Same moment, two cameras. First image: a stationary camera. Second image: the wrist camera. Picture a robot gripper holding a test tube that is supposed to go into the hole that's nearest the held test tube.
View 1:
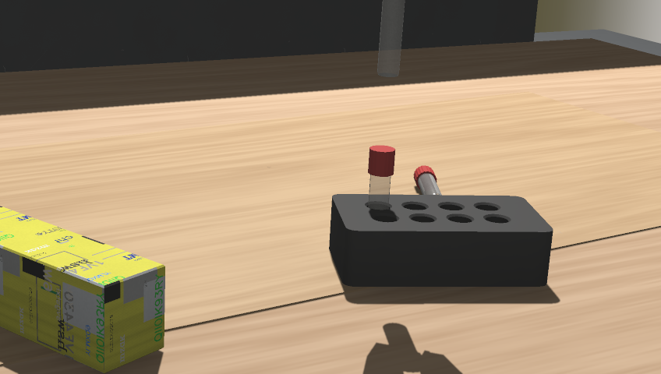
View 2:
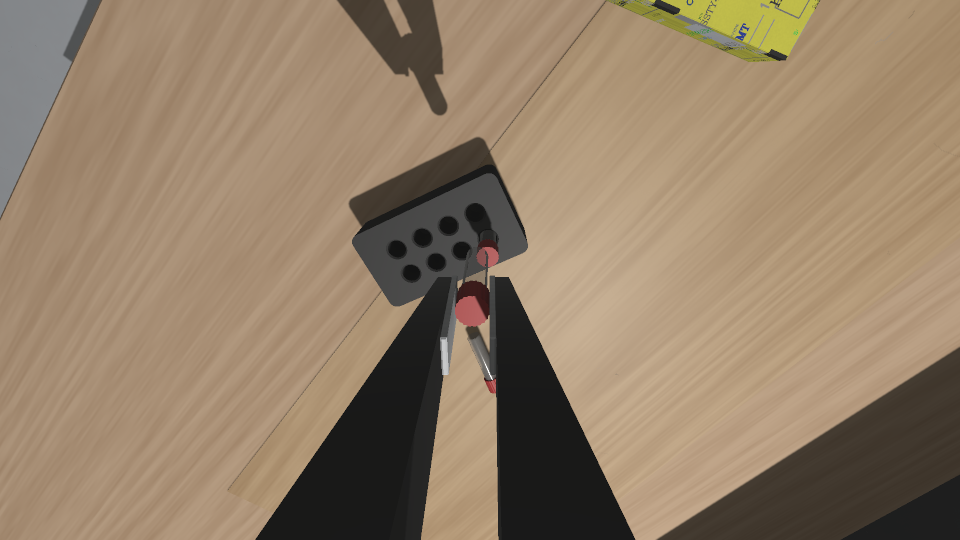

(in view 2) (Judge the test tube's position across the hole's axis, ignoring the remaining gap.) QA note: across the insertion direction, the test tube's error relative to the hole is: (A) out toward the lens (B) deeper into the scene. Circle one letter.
A
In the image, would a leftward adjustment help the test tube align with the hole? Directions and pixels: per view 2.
Yes
